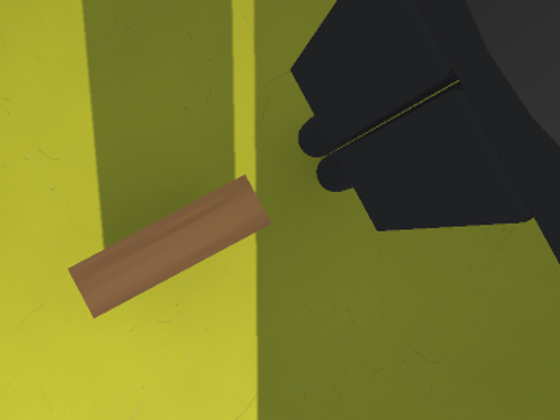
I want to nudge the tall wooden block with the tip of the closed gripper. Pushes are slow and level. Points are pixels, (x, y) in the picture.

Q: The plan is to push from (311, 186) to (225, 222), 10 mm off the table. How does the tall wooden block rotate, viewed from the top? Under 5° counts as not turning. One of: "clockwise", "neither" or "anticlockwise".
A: neither
